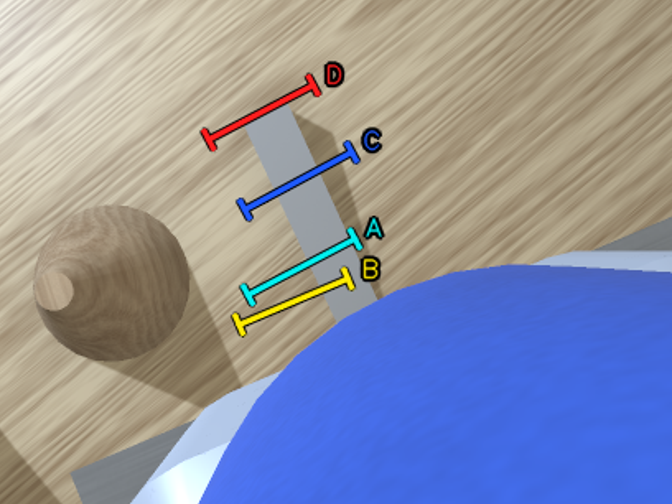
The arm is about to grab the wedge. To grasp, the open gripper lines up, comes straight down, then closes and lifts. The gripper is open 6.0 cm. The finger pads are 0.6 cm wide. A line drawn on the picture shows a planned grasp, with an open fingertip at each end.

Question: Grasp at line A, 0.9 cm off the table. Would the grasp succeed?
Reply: No
